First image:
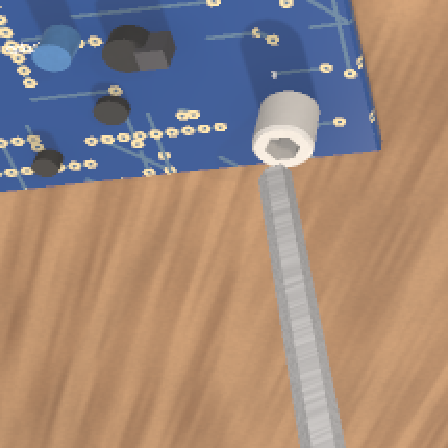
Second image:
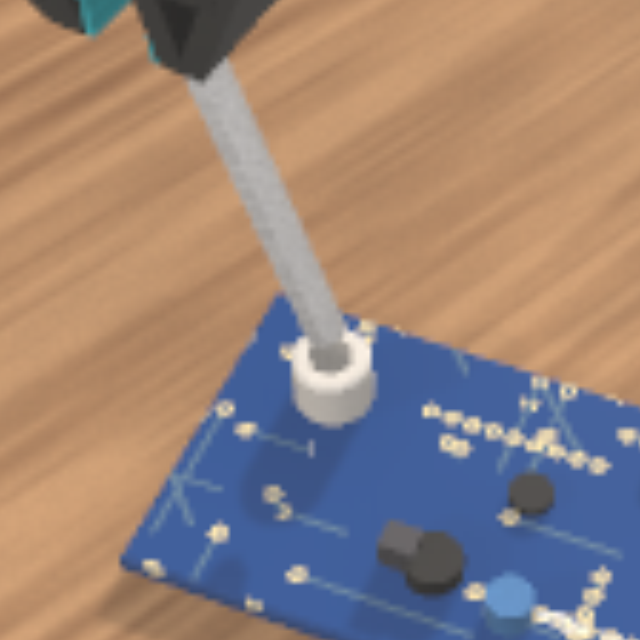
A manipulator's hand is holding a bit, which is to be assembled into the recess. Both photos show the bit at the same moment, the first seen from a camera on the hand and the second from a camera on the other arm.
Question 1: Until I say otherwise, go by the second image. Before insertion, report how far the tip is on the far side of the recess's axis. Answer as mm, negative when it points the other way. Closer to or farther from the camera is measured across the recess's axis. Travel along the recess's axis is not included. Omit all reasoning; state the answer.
-0.5
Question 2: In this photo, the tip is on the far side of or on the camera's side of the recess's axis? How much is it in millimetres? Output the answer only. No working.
0.5 mm to the camera's side
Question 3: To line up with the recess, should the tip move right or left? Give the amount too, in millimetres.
0.0 mm
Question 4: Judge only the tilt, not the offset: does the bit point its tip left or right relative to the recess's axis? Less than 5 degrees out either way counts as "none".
Right
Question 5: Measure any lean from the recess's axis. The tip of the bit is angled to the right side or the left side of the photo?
It is angled to the right side.
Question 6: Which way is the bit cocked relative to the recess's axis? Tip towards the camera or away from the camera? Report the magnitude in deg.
11 degrees towards
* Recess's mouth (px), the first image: [282, 148]
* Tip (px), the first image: [274, 173]
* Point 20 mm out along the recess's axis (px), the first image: [248, 317]
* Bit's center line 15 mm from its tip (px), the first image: [295, 294]
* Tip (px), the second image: [327, 335]
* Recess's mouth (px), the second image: [330, 356]
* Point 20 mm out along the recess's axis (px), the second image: [315, 208]
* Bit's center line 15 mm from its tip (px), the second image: [269, 207]
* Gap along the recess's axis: 3.8 mm
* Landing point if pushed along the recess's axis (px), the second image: [330, 360]
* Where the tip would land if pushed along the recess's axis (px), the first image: [280, 146]
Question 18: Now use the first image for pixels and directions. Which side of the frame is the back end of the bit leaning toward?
Right
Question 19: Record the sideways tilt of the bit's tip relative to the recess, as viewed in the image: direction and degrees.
Left, 18°
